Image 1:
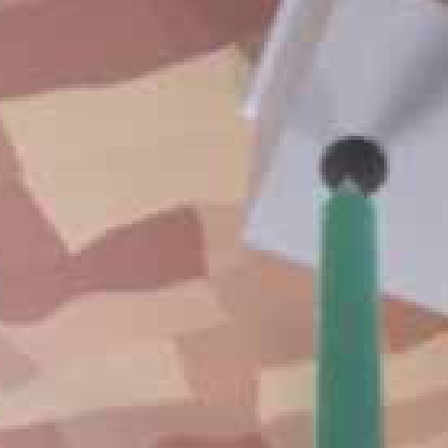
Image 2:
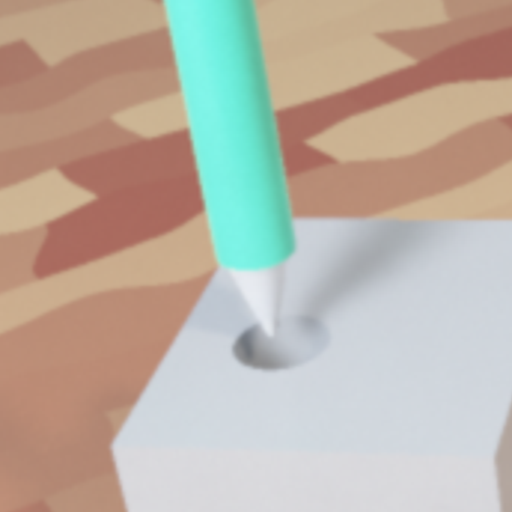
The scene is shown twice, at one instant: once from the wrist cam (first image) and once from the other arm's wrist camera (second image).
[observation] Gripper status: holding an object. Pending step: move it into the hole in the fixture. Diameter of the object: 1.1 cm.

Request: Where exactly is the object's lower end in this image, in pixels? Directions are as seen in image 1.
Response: (348,177)

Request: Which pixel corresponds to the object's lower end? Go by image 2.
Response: (272,334)

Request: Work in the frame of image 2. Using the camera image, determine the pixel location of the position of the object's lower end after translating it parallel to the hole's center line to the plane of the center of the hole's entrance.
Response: (274,346)

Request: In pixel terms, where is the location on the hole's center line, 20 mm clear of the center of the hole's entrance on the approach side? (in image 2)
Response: (259,219)

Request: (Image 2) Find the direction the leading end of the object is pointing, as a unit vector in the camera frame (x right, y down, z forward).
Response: [0.06, 0.85, 0.52]

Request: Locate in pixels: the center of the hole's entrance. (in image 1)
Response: (354,168)

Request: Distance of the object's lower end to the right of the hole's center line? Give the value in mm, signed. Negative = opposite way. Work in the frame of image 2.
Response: -1.1

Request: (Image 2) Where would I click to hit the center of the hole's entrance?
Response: (282,342)

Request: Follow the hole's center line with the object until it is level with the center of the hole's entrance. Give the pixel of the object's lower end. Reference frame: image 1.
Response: (348,172)

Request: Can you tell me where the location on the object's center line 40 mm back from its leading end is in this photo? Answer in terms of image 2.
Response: (224,76)

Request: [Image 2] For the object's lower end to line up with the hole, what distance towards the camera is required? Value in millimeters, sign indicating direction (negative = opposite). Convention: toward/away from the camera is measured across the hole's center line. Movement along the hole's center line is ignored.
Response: -0.8

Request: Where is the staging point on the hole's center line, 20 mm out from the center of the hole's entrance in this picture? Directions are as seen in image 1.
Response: (354,225)

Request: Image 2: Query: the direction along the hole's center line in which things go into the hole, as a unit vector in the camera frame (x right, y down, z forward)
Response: [0.06, 0.85, 0.52]

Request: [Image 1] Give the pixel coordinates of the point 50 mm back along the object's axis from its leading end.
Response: (348,341)

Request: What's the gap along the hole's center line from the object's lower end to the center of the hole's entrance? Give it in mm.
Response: 2.1 mm

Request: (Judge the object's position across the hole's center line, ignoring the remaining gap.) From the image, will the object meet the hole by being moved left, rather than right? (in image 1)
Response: No
